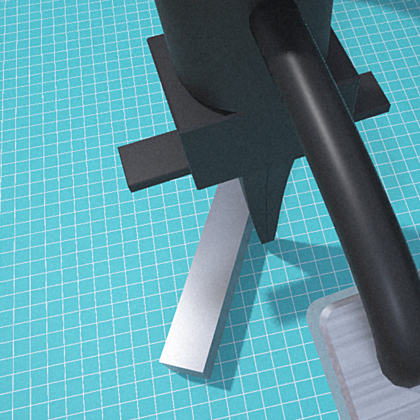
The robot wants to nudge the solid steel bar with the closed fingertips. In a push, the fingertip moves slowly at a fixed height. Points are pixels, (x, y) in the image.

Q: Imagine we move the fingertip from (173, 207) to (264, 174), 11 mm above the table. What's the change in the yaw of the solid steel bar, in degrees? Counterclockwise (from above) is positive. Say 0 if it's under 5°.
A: -7

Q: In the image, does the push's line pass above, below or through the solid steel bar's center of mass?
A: Above it

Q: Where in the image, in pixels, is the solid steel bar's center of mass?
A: (215, 272)
